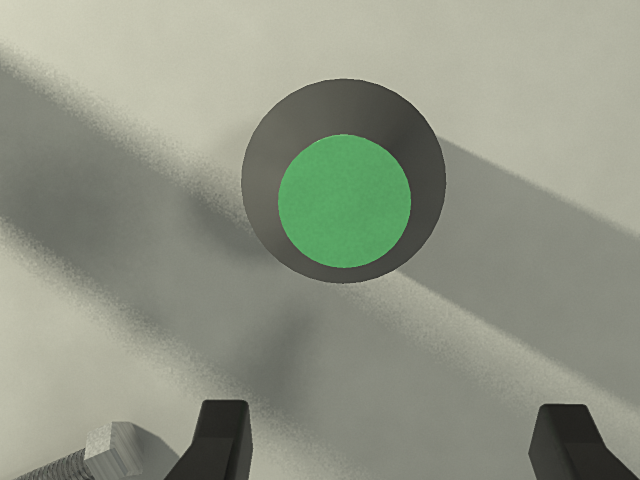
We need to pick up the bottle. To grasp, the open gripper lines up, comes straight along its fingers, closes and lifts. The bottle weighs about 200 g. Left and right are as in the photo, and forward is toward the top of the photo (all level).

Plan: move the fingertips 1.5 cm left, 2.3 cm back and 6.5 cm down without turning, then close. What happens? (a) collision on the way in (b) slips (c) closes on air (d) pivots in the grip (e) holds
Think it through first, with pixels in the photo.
Open fingertips: [233, 388] and [407, 390]
Their height above the table: 9.2 cm
Way in: clear.
Between the pads: nothing. They close 4.3 cm to the side of it.
Answer: c
